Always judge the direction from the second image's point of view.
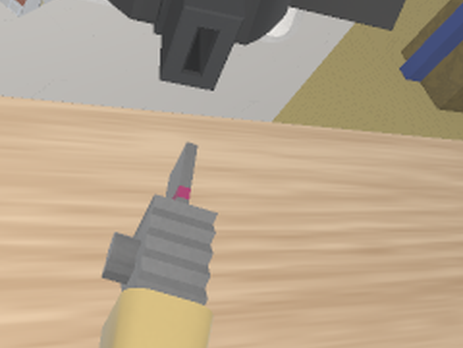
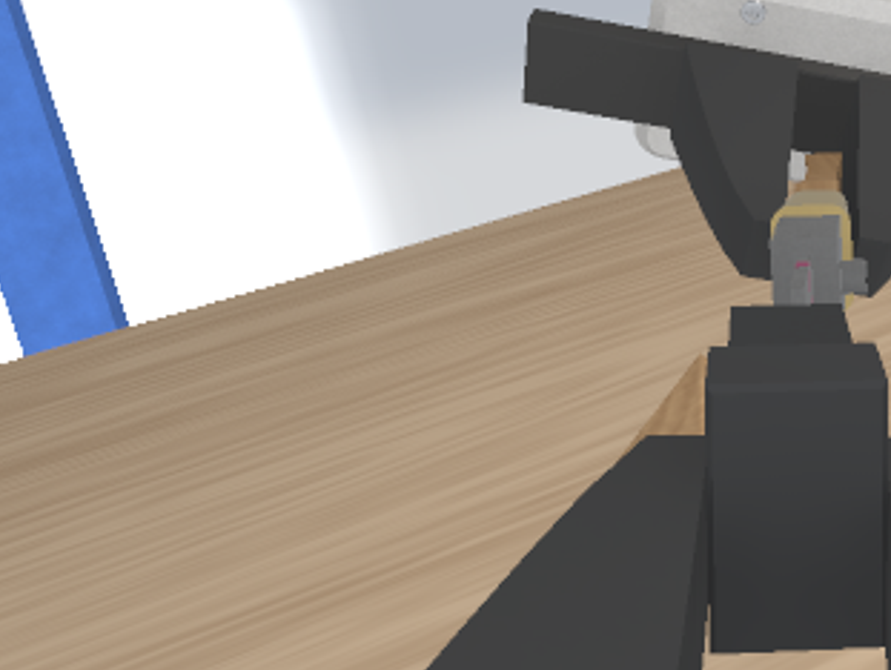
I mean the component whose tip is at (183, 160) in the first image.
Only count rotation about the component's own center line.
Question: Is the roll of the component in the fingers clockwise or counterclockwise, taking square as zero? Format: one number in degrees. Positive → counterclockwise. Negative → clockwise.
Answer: 14
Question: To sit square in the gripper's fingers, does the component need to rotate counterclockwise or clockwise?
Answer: clockwise
